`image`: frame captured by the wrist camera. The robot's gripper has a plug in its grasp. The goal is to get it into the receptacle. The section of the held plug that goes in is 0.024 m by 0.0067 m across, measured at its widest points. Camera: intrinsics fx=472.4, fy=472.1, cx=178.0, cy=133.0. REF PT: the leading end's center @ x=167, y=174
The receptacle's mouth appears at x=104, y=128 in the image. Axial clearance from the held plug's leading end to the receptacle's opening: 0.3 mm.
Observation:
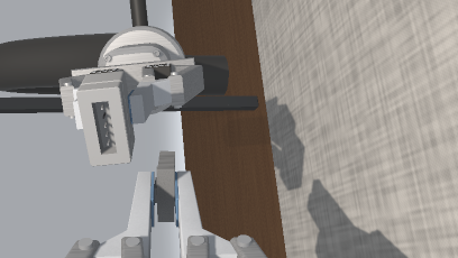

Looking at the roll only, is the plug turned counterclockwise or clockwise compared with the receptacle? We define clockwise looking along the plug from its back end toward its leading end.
Clockwise

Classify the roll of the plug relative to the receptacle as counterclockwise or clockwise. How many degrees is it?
6° clockwise

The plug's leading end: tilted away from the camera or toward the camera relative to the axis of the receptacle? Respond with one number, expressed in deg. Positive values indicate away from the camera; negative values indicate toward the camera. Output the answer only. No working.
-1

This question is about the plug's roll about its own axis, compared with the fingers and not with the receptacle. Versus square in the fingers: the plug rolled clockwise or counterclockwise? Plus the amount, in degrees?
0°

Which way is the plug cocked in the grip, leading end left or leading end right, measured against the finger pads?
Right

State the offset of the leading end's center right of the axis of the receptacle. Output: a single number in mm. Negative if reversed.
+30.2

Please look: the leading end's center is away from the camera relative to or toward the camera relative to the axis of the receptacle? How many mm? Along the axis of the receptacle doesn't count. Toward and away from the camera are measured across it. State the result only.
17.6 mm away

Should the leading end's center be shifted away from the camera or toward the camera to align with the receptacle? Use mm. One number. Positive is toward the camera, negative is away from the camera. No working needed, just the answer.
+17.6
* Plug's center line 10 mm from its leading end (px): x=166, y=186
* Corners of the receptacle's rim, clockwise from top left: x=91, y=102, x=108, y=101, x=117, y=153, x=101, y=154
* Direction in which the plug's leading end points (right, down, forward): [0.03, -0.42, 0.91]
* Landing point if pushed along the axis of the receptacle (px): x=167, y=174
